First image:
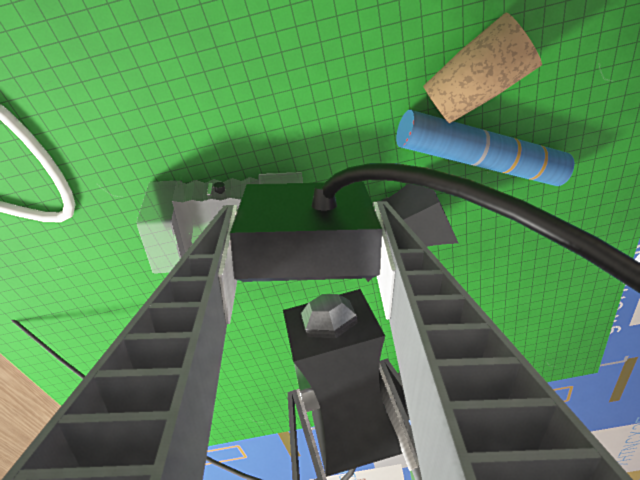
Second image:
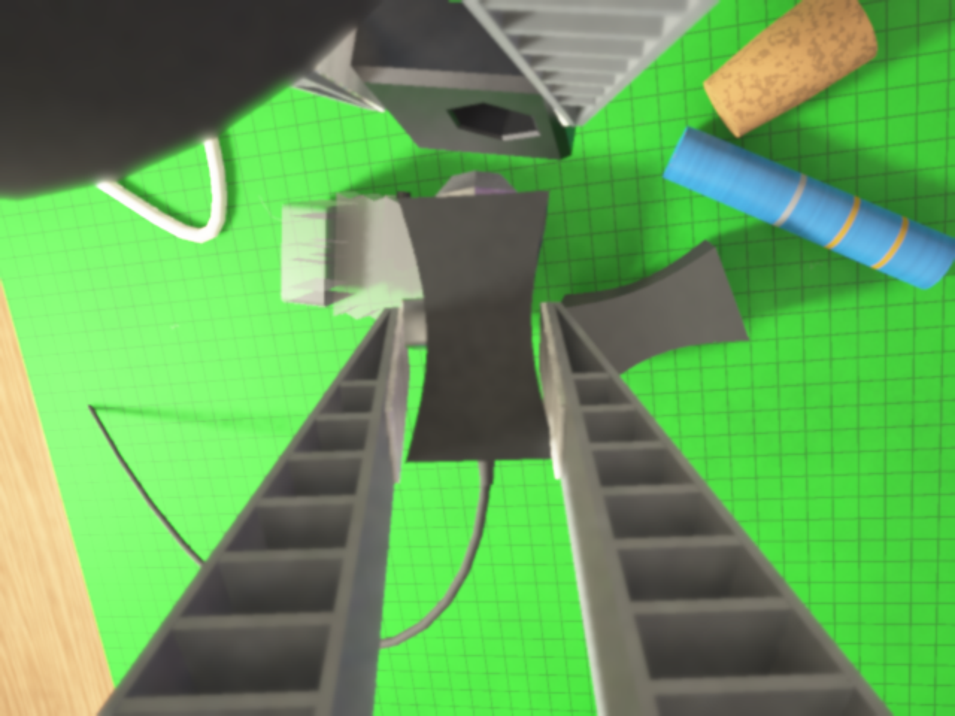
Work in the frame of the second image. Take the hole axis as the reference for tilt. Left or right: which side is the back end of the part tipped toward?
Right
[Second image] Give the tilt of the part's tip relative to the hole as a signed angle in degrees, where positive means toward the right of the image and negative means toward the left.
-11°
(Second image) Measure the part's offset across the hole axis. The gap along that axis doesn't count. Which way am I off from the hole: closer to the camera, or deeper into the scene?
Closer to the camera.
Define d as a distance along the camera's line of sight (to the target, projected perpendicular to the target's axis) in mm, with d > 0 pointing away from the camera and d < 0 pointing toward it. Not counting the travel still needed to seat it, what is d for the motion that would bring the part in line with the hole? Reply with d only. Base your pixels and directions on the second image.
5.7
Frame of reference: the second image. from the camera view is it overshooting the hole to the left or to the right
to the left
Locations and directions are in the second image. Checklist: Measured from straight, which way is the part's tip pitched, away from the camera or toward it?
The tip is pitched 2° away from the camera.
